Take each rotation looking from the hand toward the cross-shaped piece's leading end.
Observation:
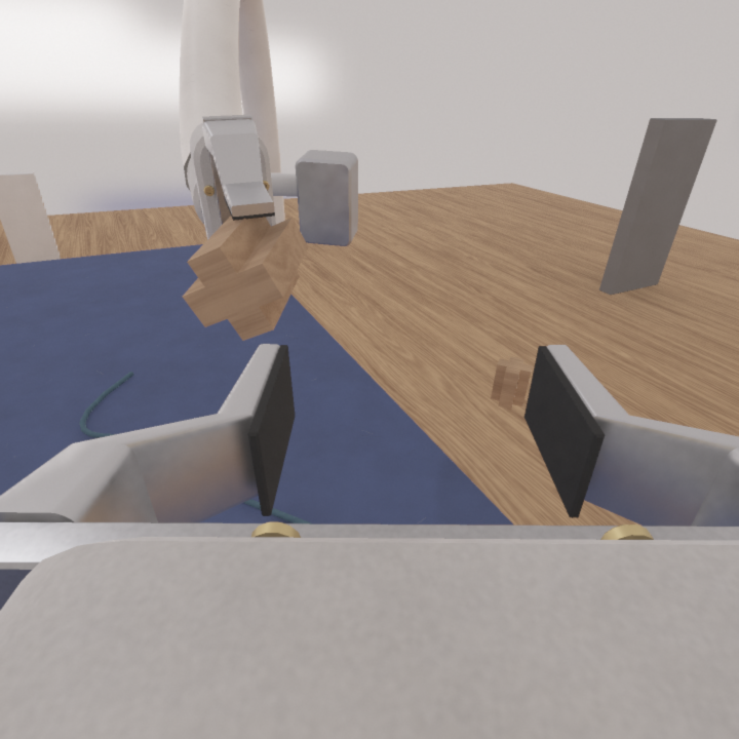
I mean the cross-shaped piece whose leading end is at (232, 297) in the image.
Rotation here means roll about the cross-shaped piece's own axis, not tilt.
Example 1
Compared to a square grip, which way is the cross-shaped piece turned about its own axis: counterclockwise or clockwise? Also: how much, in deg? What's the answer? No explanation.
26° clockwise

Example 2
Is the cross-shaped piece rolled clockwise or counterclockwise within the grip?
clockwise
